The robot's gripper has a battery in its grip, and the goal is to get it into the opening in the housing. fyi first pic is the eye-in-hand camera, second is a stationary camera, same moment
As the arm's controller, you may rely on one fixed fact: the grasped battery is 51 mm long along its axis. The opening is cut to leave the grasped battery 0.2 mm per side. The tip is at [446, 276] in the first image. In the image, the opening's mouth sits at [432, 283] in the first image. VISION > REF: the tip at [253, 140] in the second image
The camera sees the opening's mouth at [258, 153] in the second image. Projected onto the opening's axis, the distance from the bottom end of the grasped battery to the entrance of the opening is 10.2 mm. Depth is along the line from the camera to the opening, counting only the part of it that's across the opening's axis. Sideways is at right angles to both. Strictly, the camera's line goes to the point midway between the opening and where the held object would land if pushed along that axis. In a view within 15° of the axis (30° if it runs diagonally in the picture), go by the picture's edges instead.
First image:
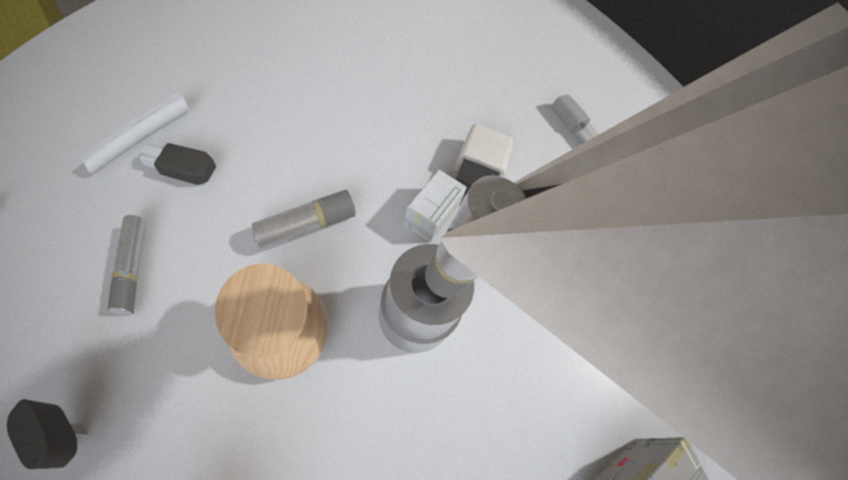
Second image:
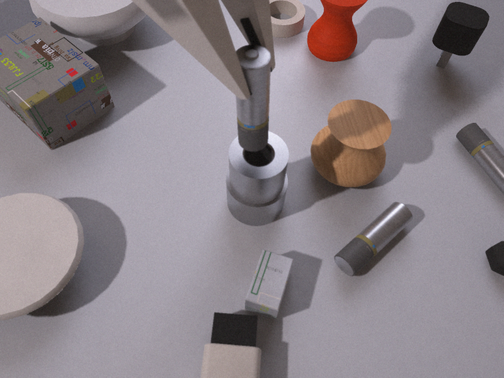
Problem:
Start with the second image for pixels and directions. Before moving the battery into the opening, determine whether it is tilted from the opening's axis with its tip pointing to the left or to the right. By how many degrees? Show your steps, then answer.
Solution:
Tip at [253, 140]
50 mm back along its center line: [252, 56]
If it were straight, that would be at [257, 58]
The difference has a component of 5.0 px to the left
At about 2.66 px/mm, that's 5.0 / 2.66 = 1.9 mm
Its upper end leans asin(1.9 / 50) = 2° that way, so its tip points to the right
Answer: right, 2 degrees
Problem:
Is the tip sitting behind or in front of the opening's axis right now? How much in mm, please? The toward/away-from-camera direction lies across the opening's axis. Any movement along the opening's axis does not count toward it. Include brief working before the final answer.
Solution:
The second image: tip at [253, 140], opening at [258, 153]
The first image: tip at [446, 276], opening at [432, 283]
Let g be the gap along the axis, d the offset away from the second image's camera, and s the offset to the right in the second image
s ≈ -3.1 mm
In the second image it looks 6.1 mm out along the axis: 0.58 g + 0.81 d + 0.01 s = 6.1
In the first image it looks 3.9 mm out along the axis: 0.37 g - 0.92 d - 0.13 s = 3.9
Solving: g = 10.2 mm, d = 0.3 mm
Answer: behind, 0.3 mm
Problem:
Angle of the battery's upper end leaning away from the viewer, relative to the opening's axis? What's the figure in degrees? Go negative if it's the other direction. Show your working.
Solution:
Tip at [253, 140]
50 mm back along its center line: [252, 56]
If it were straight, that would be at [257, 58]
The difference has a component of 2.3 px away from the viewer
At about 1.85 px/mm, that's 2.3 / 1.85 = 1.2 mm
Its upper end leans asin(1.2 / 50) = 1° that way, so its tip points toward the viewer
Answer: 1
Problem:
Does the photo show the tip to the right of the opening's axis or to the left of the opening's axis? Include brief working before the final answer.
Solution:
Tip at [253, 140], opening at [258, 153]
Gap along the axis ≈ 10.2 mm
Pushed straight in, it lands at [252, 152]
Its miss has a component of 6.1 px to the left
Scale that way ≈ 2.0 px/mm
Offset = 6.1 / 2.0 = 3.0 mm
Answer: left
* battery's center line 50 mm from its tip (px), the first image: [500, 203]
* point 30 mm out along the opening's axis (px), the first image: [450, 248]
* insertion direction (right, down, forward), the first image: [-0.15, 0.43, 0.89]
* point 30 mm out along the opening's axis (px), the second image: [261, 113]
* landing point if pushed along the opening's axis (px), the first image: [440, 286]
